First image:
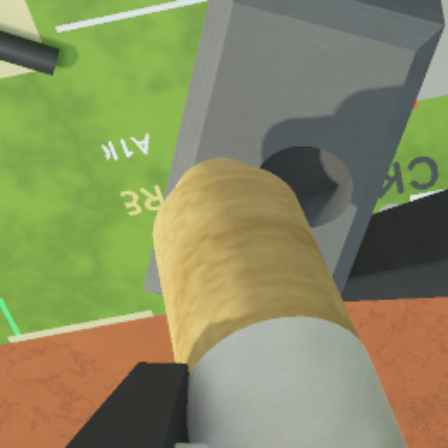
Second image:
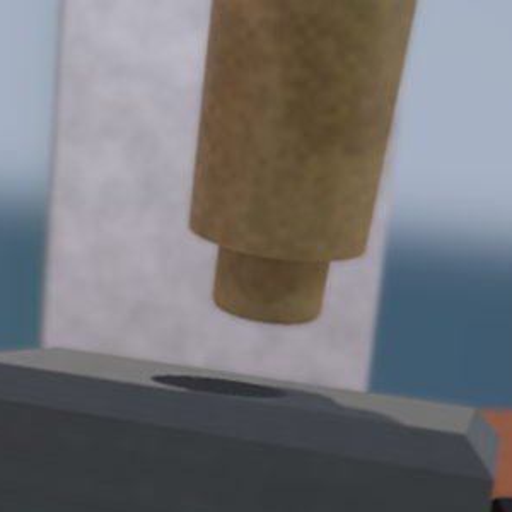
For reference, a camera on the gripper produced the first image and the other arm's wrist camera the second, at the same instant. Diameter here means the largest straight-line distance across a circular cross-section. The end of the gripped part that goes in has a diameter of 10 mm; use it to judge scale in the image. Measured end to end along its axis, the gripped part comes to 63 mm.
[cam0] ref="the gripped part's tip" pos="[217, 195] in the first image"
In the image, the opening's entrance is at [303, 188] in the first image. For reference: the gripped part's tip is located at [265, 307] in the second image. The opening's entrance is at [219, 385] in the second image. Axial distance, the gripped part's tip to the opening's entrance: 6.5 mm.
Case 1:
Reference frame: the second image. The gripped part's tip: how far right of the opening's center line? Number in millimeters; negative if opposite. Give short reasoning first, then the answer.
Tip at [265, 307], opening at [219, 385]
Gap along the axis ≈ 6.5 mm
Pushed straight in, it lands at [256, 379]
Its miss has a component of 36.4 px right
Scale that way ≈ 11.58 px/mm
Offset = 36.4 / 11.58 = 3.1 mm
Answer: 3.1
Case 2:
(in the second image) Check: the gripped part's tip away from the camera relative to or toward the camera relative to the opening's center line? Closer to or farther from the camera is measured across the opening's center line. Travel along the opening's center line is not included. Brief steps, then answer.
The second image: tip at [265, 307], opening at [219, 385]
The first image: tip at [217, 195], opening at [303, 188]
Let g be the gap along the axis, d the offset away from the second image's camera, and s the offset to the right in the second image
s ≈ 3.1 mm
In the second image it looks 7.5 mm out along the axis: 0.99 g + 0.11 d = 7.5
In the first image it looks -9.3 mm across the axis (right is positive): -1.0 d - 0.03 s = -9.3
Solving: g = 6.6 mm, d = 9.2 mm
Answer: Away
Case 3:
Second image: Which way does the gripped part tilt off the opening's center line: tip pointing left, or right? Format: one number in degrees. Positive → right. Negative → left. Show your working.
Tip at [265, 307]
20 mm back along its center line: [301, 77]
If it were straight, that would be at [294, 79]
The difference has a component of 5.4 px right
At about 11.8 px/mm, that's 5.4 / 11.8 = 0.5 mm
Its rear end leans asin(0.5 / 20) = 1° that way, so its tip points left
Answer: -1
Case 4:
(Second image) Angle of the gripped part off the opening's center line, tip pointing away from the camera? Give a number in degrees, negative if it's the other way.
15
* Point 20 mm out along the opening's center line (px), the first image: [297, 300]
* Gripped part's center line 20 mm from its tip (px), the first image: [253, 310]
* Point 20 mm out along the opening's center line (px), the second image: [249, 137]
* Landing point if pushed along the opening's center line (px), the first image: [223, 162]
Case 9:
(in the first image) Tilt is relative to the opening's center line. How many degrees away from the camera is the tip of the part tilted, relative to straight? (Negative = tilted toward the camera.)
3°
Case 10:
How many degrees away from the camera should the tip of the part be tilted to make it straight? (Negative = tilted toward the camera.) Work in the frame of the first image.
-3°
